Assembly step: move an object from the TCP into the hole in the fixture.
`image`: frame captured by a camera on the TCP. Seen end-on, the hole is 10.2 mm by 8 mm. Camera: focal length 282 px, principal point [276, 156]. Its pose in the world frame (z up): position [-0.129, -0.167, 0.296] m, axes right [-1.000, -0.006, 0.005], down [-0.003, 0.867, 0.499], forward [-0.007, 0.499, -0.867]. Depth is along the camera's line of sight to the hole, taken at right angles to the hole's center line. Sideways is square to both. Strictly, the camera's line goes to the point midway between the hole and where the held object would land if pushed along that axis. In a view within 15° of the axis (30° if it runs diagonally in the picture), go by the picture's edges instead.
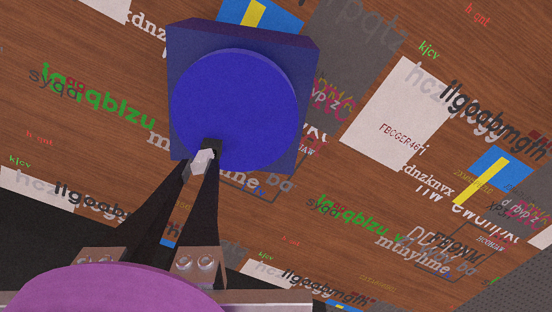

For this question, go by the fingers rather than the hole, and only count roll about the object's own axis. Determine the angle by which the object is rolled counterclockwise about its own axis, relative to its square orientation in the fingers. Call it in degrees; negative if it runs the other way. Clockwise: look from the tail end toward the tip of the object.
11
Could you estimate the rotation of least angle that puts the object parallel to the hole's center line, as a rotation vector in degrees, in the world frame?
[-3, 0, 0]
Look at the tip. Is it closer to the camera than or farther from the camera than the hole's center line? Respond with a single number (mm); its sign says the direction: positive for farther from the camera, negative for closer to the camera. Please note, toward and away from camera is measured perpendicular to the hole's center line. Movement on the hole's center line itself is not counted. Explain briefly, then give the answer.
Tip at [206, 153], hole at [209, 153]
Gap along the axis ≈ 12.0 mm
Pushed straight in, it lands at [209, 145]
Its miss has a component of 7.3 px closer to the camera
Scale that way ≈ 1.14 px/mm
Offset = 7.3 / 1.14 = 6.4 mm
=> -6.4
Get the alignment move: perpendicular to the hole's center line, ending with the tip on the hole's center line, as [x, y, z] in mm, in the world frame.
[0.8, 6.7, 0.0]
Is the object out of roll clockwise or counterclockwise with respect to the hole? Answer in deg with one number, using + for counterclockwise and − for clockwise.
20
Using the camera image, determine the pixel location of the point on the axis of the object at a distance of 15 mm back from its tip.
[201, 163]
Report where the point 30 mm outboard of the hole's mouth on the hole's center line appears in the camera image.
[200, 175]
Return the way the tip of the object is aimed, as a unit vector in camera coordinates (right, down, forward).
[-0.01, -0.45, 0.89]
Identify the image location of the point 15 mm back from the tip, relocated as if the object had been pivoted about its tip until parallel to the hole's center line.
[201, 164]
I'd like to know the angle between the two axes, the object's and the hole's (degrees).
3
